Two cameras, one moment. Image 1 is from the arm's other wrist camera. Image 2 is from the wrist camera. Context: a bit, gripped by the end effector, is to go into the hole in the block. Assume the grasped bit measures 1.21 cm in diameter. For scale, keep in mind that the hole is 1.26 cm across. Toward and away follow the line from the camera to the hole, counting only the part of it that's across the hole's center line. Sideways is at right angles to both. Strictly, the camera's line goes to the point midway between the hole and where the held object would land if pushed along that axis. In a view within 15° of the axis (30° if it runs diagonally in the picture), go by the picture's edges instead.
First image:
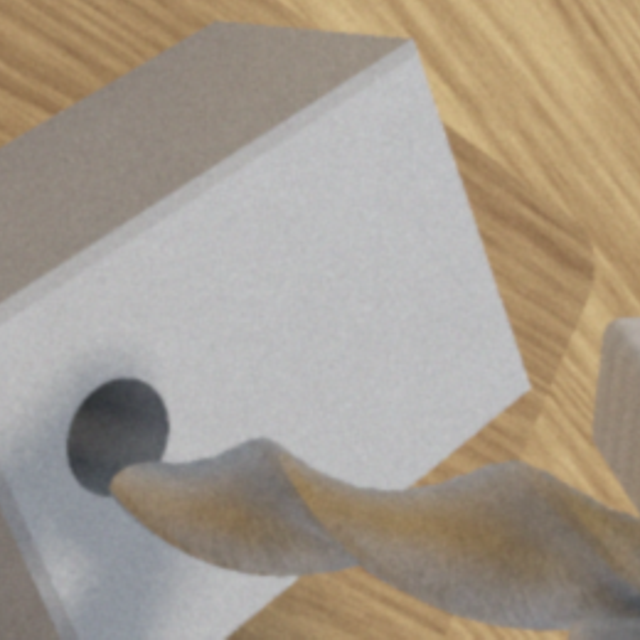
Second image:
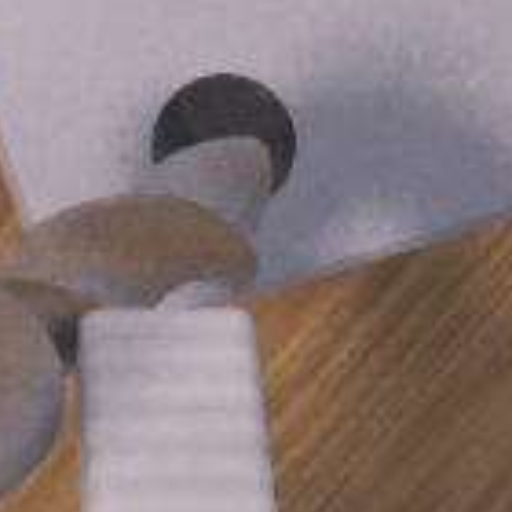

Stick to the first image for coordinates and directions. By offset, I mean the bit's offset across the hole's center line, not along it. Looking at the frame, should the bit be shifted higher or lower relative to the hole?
Higher
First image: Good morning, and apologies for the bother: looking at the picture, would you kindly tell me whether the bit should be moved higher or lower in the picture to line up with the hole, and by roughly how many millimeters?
Higher, by 2.6 mm
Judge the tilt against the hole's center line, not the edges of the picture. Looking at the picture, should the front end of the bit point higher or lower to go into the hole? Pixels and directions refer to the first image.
higher
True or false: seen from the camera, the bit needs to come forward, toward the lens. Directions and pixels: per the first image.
False
